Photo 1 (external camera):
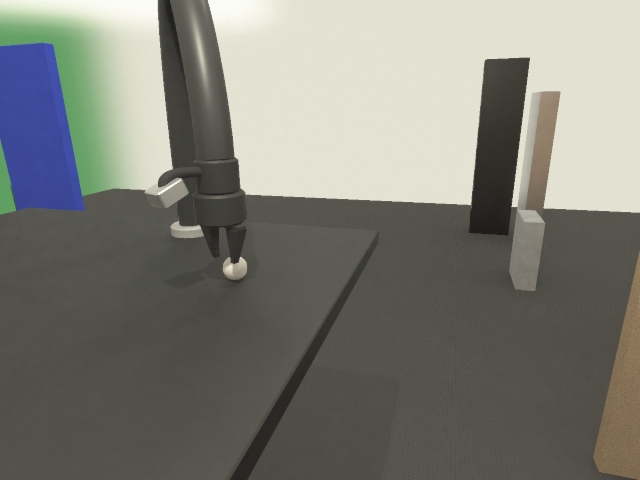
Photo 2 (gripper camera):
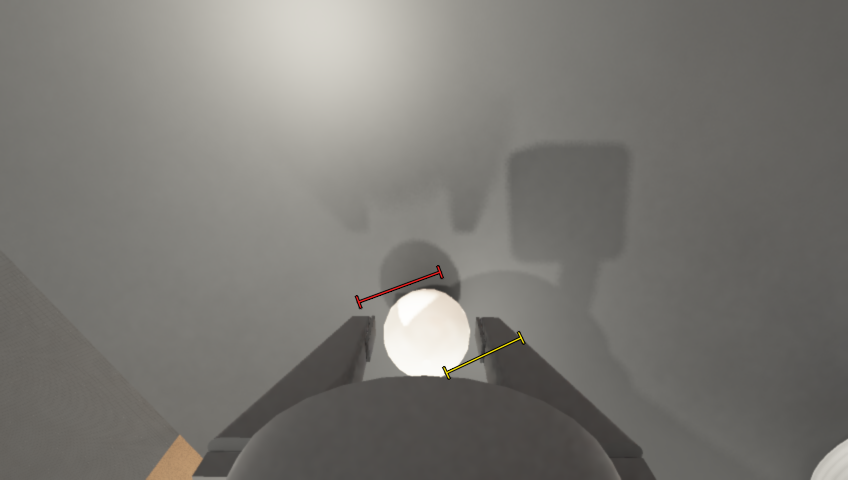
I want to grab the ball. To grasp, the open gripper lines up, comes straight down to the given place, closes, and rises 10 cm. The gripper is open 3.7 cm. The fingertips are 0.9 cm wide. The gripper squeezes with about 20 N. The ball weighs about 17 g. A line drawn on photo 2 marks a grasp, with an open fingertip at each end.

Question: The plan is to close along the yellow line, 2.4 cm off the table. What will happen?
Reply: A finger hits the ball on the way in.
